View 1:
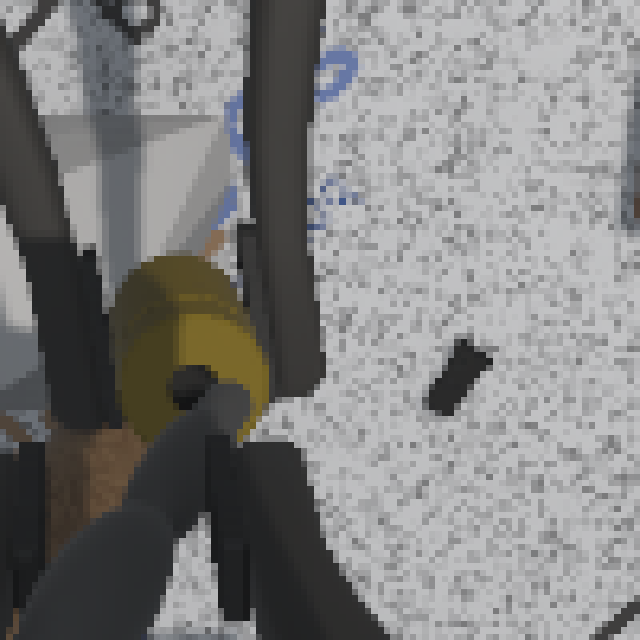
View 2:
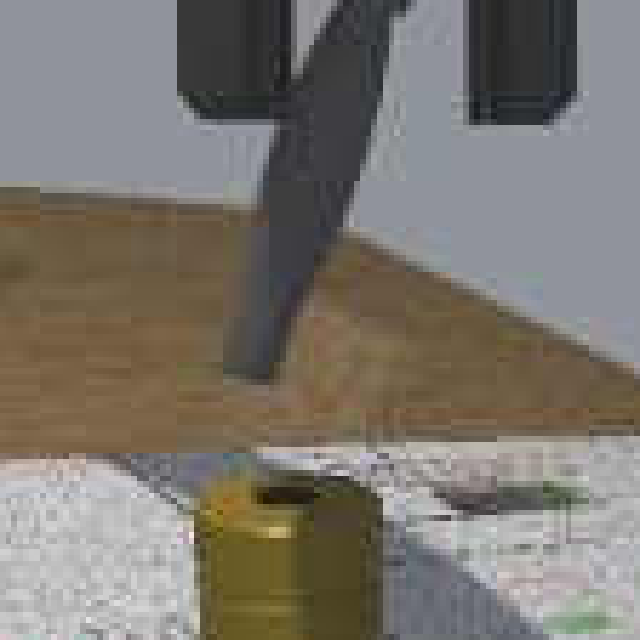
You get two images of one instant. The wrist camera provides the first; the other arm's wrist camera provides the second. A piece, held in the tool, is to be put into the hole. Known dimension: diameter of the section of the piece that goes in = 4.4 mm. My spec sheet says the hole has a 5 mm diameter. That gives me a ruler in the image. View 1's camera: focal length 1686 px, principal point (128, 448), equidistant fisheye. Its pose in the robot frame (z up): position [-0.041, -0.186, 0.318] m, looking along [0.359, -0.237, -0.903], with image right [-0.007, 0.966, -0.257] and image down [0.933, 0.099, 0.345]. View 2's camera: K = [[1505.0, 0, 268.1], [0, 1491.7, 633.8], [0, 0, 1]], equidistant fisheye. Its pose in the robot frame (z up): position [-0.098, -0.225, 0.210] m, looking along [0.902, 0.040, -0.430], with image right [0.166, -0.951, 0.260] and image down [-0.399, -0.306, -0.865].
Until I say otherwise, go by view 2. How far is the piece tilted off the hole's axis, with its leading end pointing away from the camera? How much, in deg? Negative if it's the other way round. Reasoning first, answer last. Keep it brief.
If it were straight, the piece would be seen about 77° from end-on
It's seen about 76° from end-on
Its rear end leans 77 - 76 = 1° closer to the camera, so its leading end points farther from the camera
Answer: 1
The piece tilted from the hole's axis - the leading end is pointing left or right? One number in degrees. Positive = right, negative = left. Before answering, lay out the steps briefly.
Leading end at (248, 374)
20 mm back along its center line: (329, 119)
If it were straight, that would be at (237, 106)
The difference has a component of 91.3 px right
At about 14.12 px/mm, that's 91.3 / 14.12 = 6.5 mm
Its rear end leans asin(6.5 / 20) = 19° that way, so its leading end points left
Answer: -19
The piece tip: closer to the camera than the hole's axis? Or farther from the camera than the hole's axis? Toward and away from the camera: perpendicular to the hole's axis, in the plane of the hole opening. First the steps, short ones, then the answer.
View 2: leading end at (248, 374), hole at (286, 497)
View 1: leading end at (228, 402), hole at (194, 388)
Let g be the gap along the axis, d the offset away from view 2's camera, and s the offset to the right in view 2
s ≈ -2.6 mm
In view 2 it looks 9.4 mm out along the axis: 0.95 g + 0.31 d = 9.4
In view 1 it looks 2.0 mm out along the axis: 0.33 g + 0.94 d - 0.07 s = 2.0
Solving: g = 10.5 mm, d = -1.7 mm
Answer: closer
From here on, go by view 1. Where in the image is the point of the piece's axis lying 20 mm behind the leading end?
(170, 490)
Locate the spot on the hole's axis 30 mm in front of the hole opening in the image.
(224, 512)
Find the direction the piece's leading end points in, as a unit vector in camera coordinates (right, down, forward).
[0.28, -0.37, 0.88]
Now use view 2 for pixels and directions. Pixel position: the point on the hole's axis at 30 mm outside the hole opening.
(273, 110)
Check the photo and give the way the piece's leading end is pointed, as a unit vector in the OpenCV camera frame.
[-0.29, 0.87, 0.40]
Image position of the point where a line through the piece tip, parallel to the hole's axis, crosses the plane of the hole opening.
(253, 506)
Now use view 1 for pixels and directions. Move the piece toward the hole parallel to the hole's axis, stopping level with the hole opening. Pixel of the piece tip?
(217, 365)
